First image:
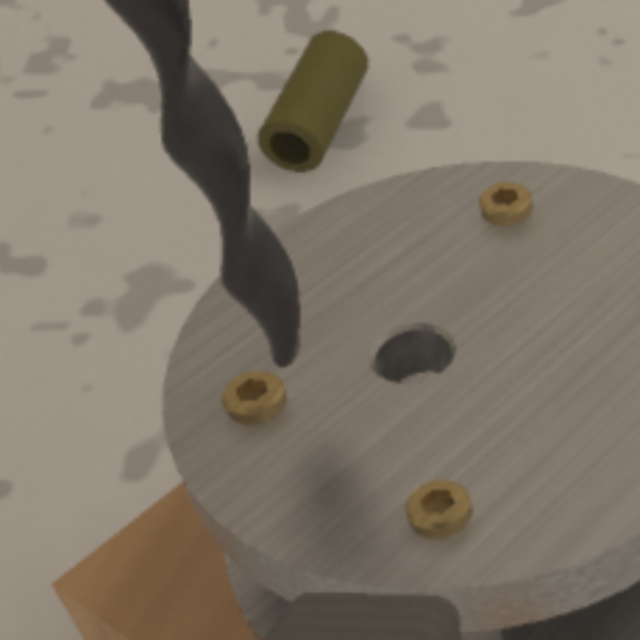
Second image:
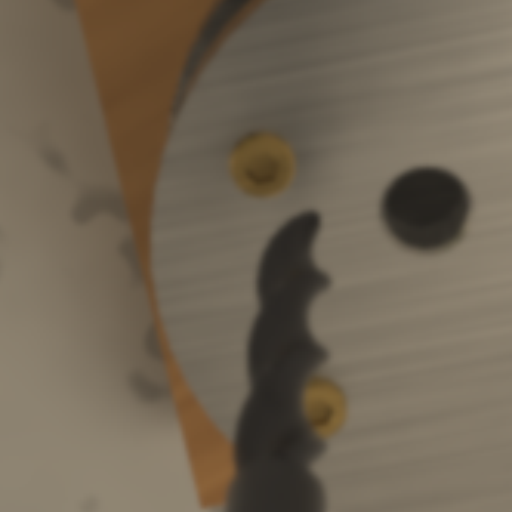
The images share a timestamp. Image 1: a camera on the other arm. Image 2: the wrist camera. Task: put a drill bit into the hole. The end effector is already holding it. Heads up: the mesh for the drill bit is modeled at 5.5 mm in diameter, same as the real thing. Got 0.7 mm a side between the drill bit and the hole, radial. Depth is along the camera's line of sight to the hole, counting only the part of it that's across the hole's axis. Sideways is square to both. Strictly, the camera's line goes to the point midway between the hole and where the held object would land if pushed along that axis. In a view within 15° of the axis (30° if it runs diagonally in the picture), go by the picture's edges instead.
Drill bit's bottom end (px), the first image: [285, 344]
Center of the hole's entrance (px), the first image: [412, 352]
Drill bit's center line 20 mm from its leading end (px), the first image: [210, 157]
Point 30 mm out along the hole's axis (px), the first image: [343, 79]
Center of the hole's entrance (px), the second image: [426, 211]
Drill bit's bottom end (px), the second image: [297, 239]
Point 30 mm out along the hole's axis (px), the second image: [459, 359]
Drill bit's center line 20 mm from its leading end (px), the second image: [289, 337]
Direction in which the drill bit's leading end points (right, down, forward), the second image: [0.03, -0.32, 0.95]
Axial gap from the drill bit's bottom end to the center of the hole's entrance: 8.1 mm
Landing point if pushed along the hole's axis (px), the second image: [297, 205]
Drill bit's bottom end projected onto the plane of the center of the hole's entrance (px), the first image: [307, 408]

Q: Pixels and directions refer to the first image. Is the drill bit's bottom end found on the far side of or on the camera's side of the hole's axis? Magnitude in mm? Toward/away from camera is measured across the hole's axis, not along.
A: Camera's side, 3.4 mm

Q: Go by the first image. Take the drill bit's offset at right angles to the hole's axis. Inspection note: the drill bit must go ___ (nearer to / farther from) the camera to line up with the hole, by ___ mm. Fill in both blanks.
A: Farther from, 3.4 mm
